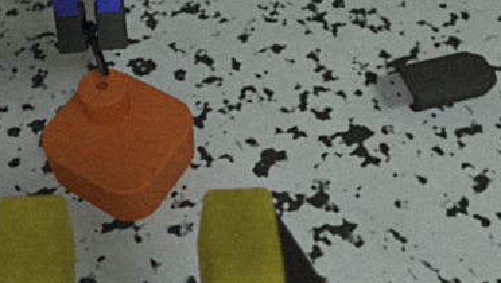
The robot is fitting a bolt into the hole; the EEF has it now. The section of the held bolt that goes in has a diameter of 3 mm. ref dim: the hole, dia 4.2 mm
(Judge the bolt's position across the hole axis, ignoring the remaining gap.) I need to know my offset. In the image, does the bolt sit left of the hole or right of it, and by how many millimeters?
Right of it, 2 mm
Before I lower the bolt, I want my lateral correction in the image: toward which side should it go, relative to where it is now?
The left.
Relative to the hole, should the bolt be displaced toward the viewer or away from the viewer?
Away from the viewer
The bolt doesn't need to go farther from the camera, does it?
Yes, it does.
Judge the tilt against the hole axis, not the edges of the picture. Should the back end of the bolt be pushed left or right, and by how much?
Right, 5°
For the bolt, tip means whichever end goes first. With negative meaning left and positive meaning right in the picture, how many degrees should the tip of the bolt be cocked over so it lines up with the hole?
-5°
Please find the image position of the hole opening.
x=102, y=86
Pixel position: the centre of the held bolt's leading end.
x=105, y=73
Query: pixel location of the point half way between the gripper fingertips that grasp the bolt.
x=94, y=49
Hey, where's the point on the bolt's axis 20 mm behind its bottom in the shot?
x=91, y=34
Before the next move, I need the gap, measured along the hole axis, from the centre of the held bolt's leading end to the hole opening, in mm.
7 mm
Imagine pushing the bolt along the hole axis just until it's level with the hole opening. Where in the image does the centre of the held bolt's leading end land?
x=108, y=87
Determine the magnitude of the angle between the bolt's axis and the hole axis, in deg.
5°
